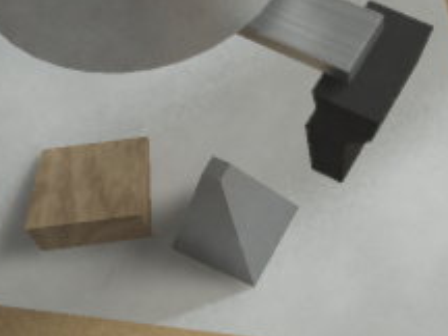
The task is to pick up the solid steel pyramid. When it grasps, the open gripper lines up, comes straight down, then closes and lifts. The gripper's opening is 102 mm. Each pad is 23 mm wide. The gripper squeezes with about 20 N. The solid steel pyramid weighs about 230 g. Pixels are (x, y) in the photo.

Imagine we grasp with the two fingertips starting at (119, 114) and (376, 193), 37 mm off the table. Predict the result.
It's held firmly, and lifts cleanly.
